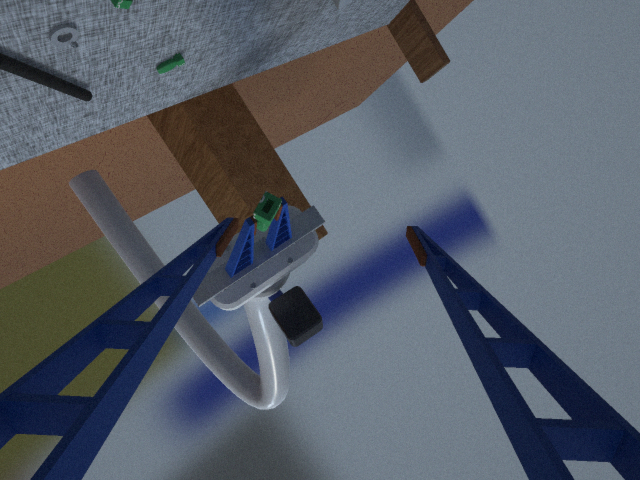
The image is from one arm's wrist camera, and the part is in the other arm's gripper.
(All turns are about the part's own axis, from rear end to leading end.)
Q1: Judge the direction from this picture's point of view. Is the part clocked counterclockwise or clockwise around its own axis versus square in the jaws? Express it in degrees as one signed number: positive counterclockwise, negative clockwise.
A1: 28
